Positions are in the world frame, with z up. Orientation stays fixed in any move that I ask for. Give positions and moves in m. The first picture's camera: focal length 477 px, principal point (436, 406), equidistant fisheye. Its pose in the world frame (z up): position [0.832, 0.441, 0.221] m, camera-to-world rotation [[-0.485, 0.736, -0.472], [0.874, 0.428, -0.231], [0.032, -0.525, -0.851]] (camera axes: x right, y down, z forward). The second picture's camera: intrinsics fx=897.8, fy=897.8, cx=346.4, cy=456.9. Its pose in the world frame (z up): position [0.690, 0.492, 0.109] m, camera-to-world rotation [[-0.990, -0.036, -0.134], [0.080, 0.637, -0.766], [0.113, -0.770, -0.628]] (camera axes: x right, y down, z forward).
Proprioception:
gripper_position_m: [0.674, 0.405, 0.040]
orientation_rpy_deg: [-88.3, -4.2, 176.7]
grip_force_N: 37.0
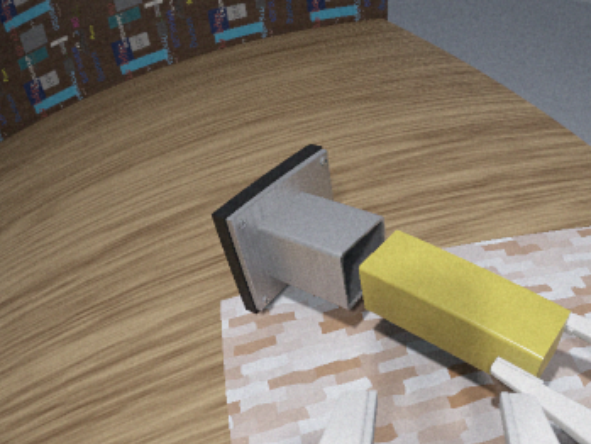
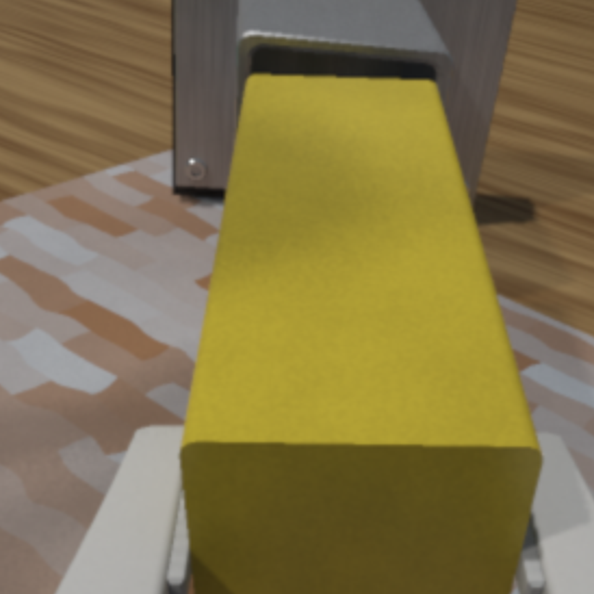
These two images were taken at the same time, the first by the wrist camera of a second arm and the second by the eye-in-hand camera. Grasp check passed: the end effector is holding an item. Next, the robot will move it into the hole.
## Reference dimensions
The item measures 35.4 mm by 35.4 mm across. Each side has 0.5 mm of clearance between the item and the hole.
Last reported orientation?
[-88.3, -4.2, 176.7]
